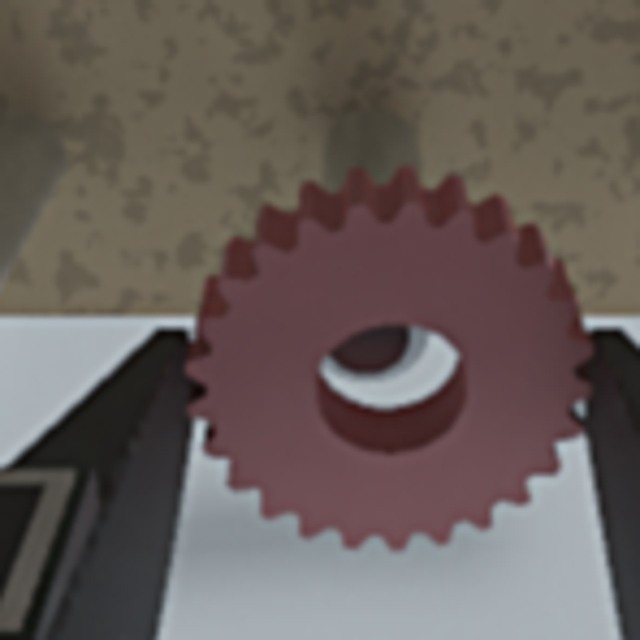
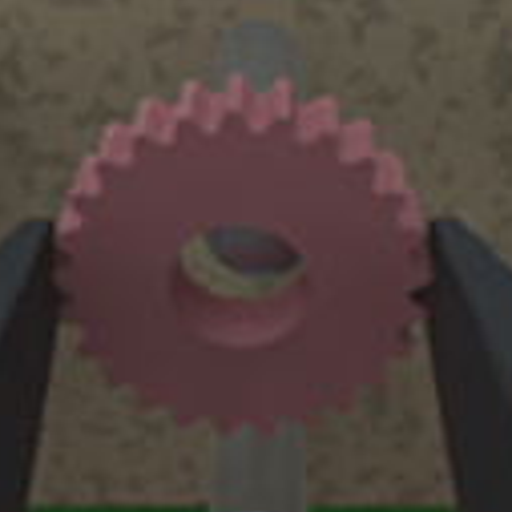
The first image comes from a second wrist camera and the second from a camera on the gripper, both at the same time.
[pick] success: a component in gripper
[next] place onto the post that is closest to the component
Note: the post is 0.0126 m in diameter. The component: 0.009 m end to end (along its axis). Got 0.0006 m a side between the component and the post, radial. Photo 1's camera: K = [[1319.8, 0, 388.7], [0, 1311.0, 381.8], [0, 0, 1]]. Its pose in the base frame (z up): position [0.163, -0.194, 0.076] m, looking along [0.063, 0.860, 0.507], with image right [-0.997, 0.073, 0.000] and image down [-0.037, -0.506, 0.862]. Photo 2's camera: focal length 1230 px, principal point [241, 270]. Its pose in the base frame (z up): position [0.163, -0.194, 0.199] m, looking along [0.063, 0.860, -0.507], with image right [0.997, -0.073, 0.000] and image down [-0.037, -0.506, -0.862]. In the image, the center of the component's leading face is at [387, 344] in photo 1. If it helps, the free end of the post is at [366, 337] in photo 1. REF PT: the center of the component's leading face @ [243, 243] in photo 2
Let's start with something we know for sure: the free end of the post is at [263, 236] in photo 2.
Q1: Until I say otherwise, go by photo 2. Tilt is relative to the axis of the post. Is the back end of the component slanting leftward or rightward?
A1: It slants leftward.
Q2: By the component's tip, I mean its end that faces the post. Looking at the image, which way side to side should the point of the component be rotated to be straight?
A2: Left
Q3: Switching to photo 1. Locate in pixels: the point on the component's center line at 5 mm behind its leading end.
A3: [389, 370]
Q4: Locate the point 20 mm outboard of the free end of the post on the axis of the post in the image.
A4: [362, 451]
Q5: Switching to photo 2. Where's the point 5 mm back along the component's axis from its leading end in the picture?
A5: [241, 267]
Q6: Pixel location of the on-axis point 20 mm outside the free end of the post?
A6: [266, 343]
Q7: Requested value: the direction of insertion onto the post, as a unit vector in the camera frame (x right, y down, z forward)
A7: [0.00, -0.51, 0.86]
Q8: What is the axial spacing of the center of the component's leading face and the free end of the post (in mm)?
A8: 1.5 mm
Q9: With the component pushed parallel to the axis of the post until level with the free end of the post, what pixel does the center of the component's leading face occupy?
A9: [243, 236]
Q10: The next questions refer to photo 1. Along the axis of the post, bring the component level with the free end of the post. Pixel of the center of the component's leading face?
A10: [387, 337]
